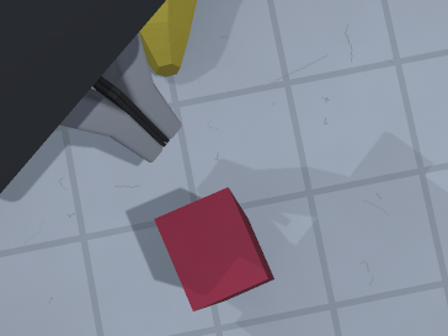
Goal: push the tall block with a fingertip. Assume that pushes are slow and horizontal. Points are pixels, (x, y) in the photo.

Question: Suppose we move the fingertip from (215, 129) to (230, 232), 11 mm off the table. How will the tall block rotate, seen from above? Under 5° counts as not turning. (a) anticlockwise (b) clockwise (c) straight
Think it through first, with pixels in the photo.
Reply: In the photo, it goes mostly down.
The center of mass is at (226, 255). Projected to the push's height, it's at (234, 258).
The push's line passes through the center of mass.
Pushing down, through the center of mass, slides it with almost no turn.
Answer: c
